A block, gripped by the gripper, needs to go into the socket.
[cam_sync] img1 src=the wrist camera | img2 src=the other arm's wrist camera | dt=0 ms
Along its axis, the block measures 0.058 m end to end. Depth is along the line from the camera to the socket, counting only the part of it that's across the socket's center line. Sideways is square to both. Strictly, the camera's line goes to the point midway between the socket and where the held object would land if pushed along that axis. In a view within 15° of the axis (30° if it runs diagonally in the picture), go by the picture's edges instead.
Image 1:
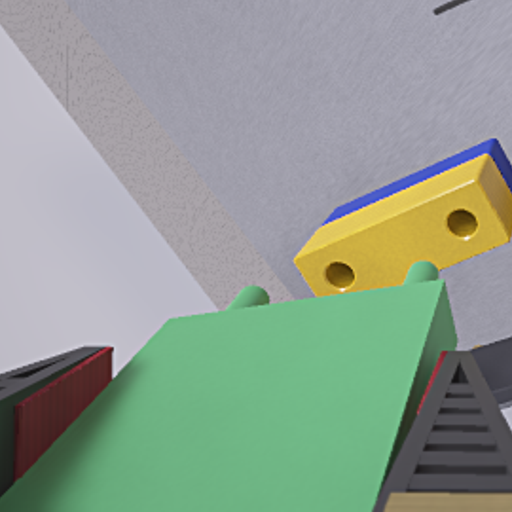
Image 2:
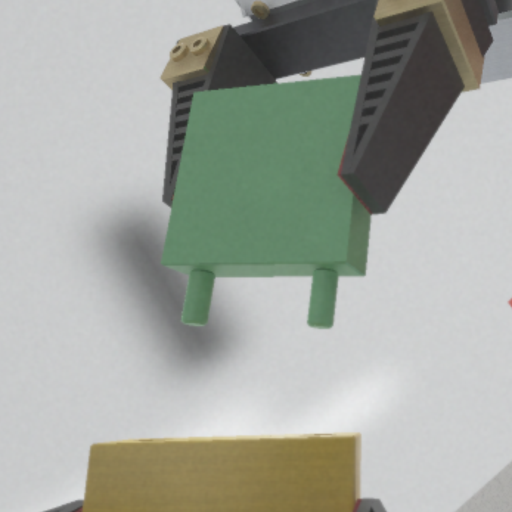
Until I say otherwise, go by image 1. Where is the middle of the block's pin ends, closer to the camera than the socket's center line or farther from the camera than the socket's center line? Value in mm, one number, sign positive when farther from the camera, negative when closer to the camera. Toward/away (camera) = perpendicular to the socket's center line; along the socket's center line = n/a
-4.3
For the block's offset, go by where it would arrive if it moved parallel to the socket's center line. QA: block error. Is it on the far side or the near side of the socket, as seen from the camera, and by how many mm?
Near side, 4.3 mm
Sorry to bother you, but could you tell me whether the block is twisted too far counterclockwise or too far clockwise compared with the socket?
Clockwise
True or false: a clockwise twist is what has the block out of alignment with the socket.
True
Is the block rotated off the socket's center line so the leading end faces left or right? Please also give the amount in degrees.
left, 2 degrees
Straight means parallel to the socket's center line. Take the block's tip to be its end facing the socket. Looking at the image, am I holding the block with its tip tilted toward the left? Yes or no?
Yes
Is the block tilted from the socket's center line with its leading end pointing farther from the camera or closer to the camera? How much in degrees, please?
farther, 4 degrees
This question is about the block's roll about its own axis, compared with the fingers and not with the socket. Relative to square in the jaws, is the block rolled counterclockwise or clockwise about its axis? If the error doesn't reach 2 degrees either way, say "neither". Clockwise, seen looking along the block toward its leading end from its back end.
counterclockwise
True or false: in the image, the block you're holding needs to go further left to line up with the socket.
False
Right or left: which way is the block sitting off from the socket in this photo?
left
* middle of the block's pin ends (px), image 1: [339, 285]
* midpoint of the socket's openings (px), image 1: [399, 250]
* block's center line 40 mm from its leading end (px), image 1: [237, 462]
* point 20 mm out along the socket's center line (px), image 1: [366, 307]
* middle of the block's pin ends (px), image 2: [254, 325]
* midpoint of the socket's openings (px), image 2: [236, 437]
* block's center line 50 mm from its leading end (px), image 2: [283, 125]
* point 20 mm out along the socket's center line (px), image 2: [242, 336]
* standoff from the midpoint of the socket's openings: 23.4 mm
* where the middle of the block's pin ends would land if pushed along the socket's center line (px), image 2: [249, 435]
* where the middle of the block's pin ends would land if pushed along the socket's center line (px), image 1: [382, 221]
